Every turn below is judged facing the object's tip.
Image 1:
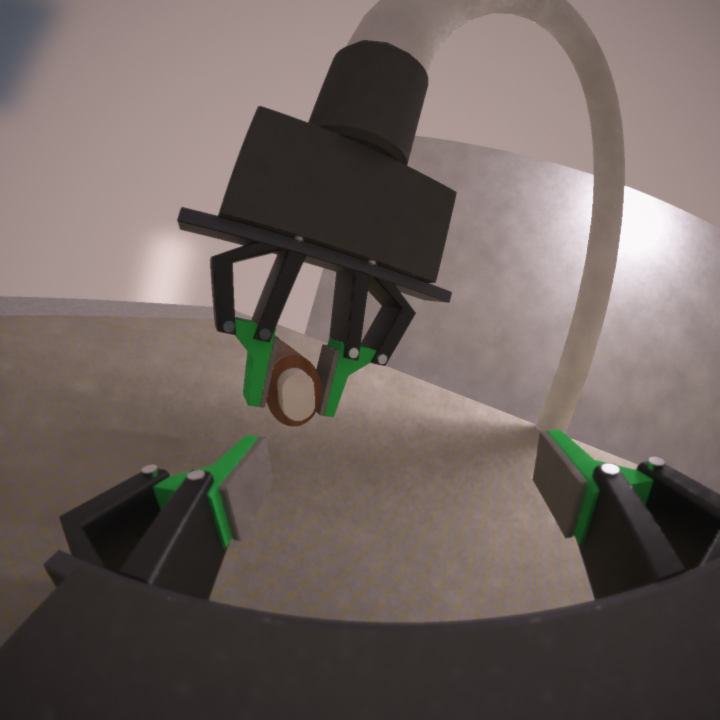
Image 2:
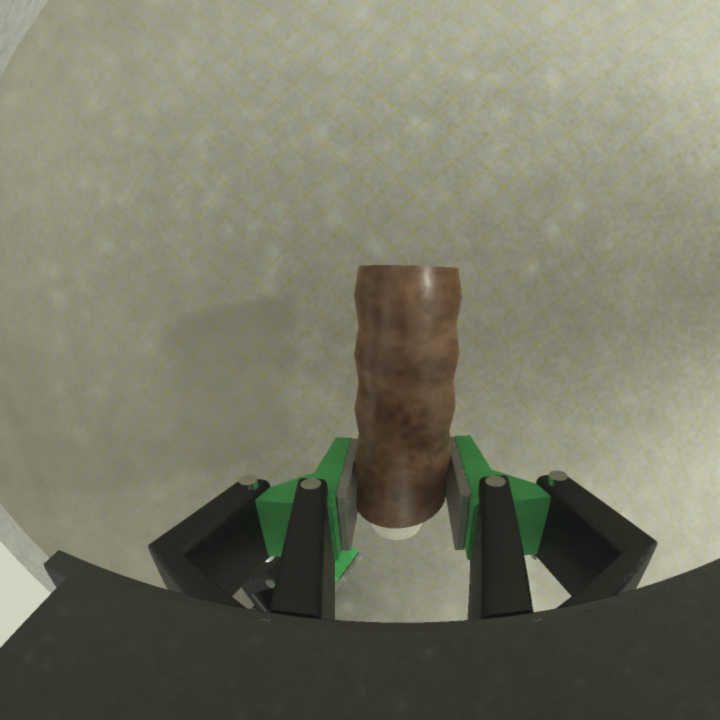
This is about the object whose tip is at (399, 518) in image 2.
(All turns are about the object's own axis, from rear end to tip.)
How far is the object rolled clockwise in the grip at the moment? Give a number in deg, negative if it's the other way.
-17
